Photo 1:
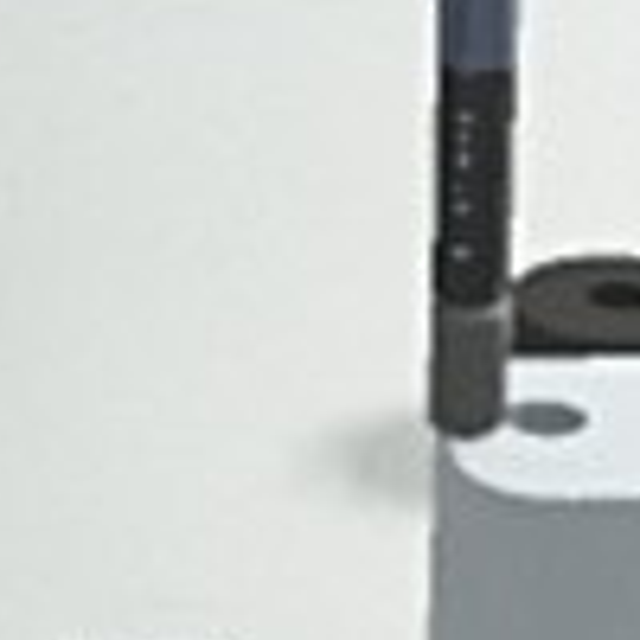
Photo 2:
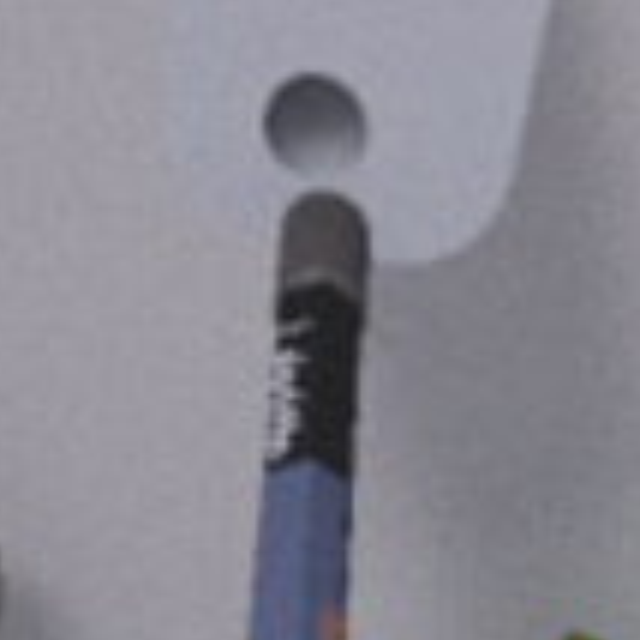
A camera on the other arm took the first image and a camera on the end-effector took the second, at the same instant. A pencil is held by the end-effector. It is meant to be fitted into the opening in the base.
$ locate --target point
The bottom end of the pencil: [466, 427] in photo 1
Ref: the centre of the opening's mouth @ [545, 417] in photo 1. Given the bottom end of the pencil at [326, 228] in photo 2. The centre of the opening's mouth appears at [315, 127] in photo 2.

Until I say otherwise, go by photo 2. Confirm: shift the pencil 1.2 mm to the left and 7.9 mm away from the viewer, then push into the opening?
Not yet. That move goes the wrong way. Move the pencil 1.2 mm to the left and 7.9 mm toward the viewer. Then push it straight in.
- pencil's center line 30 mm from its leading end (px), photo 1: [475, 121]
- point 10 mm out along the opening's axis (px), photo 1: [550, 320]
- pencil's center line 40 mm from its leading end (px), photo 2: [303, 541]
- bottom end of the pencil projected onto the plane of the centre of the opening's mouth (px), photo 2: [326, 227]
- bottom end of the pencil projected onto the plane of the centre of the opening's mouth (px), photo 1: [466, 429]
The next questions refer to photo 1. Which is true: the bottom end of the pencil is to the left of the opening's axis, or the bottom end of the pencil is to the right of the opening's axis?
left
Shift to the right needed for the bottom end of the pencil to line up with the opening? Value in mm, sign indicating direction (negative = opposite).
7.3
